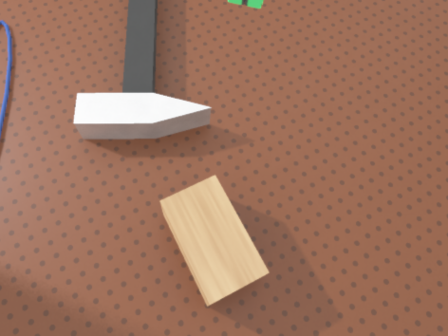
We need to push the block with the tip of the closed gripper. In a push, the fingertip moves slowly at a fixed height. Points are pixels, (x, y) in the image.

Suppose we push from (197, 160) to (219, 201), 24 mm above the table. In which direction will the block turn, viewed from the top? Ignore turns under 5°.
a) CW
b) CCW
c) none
a
